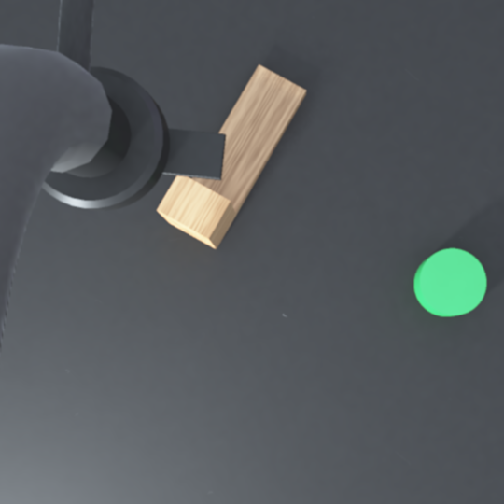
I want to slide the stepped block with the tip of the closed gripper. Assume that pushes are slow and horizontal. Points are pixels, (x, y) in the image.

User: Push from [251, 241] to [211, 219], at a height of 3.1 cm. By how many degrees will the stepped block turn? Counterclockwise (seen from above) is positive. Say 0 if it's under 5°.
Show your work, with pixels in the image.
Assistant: In the image, it goes mostly left.
The center of mass is at [218, 182].
The push's line passes below the center of mass.
Pushing left, below the center of mass, turns it clockwise.
Answer: -16
